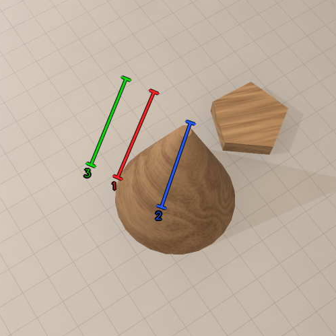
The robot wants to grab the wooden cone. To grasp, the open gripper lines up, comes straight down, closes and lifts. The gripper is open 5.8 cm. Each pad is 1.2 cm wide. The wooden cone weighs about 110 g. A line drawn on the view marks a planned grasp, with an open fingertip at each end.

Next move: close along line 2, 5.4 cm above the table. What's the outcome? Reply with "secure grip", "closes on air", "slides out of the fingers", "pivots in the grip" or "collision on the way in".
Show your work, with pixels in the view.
Open fingertips: (161, 207) and (190, 122)
Way in: clear.
The fingers overlap it by 3.9 cm from their tips.
Width at the pads: 3.7 cm
Once gripped, the pads press on it about 20° from head-on.
Weight: about 110 g
Center of mass: (177, 181), 0.2 cm horizontally from the middle of where it's gripped
The pads can hold that.
Answer: secure grip
